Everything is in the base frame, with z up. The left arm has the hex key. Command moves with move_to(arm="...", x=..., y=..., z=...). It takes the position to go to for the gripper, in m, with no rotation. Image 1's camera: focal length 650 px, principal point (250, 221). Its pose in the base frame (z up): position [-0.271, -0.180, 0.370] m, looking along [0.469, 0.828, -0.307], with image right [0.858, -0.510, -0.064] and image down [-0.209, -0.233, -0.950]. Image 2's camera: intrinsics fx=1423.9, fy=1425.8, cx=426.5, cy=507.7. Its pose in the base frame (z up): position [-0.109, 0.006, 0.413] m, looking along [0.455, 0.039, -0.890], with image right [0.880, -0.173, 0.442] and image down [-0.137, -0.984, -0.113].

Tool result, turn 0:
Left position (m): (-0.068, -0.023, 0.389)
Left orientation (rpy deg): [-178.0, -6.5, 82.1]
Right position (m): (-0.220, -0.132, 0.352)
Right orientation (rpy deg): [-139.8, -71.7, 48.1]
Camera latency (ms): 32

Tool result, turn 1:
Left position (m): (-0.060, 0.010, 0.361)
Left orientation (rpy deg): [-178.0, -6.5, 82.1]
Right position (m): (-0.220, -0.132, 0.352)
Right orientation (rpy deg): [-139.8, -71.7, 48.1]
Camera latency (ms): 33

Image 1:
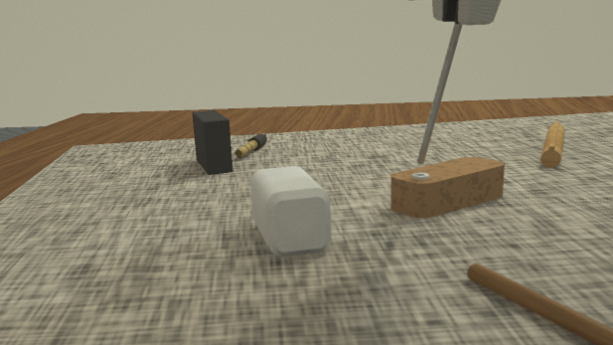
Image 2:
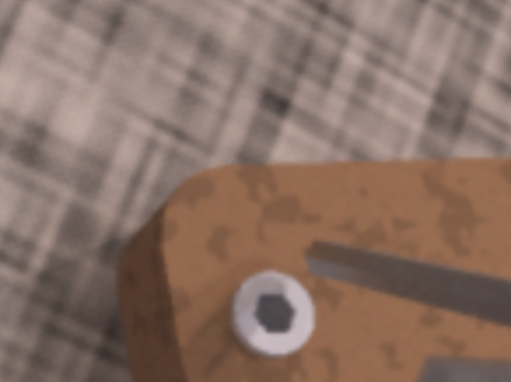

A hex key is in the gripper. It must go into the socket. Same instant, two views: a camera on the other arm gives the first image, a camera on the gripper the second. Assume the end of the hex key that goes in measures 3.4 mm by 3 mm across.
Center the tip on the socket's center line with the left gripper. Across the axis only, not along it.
move_to(arm="left", x=-0.063, y=0.006, z=0.361)
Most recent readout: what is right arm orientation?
[-139.8, -71.7, 48.1]
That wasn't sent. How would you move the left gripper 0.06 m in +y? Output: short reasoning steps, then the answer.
Now at (-0.060, 0.010, 0.361)
Move by (0.000, 0.060, 0.000)
x: -0.060 + 0.000 = -0.060
y: 0.010 + 0.060 = 0.070
z: 0.361 + 0.000 = 0.361
Answer: move_to(arm="left", x=-0.060, y=0.070, z=0.361)
